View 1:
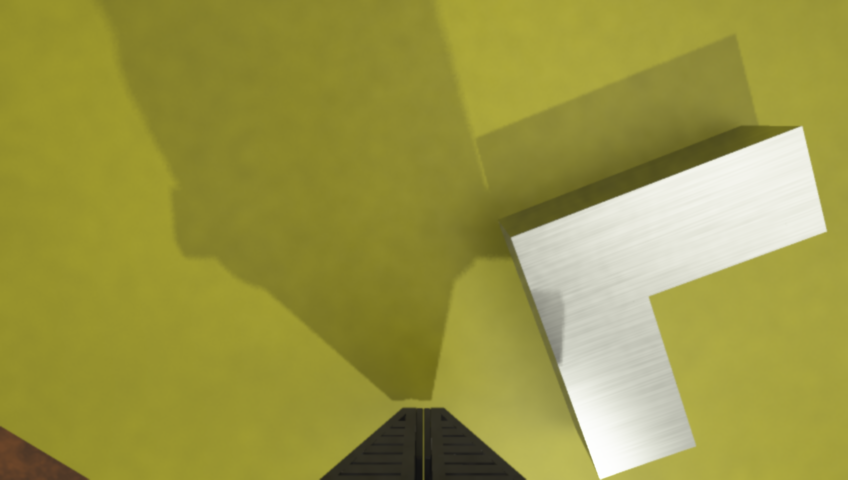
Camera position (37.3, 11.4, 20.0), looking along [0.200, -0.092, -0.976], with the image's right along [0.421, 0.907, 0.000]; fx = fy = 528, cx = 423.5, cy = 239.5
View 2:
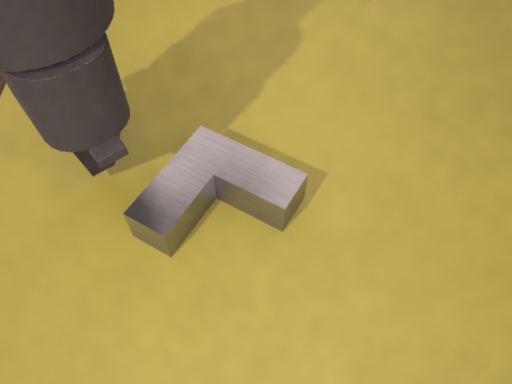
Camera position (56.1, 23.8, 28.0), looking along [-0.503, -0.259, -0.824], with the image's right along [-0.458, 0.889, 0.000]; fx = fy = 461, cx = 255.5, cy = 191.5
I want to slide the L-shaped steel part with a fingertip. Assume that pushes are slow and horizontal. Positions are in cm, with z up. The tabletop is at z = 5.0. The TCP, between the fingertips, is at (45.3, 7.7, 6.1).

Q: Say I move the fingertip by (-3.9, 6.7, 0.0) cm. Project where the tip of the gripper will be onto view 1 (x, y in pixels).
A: (590, 215)

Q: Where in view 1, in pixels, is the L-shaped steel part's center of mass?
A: (632, 283)

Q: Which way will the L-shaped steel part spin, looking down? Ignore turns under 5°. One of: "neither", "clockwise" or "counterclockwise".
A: clockwise

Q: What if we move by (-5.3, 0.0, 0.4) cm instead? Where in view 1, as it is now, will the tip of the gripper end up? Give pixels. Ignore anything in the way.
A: (339, 276)

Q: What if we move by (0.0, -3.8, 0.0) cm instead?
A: (306, 478)
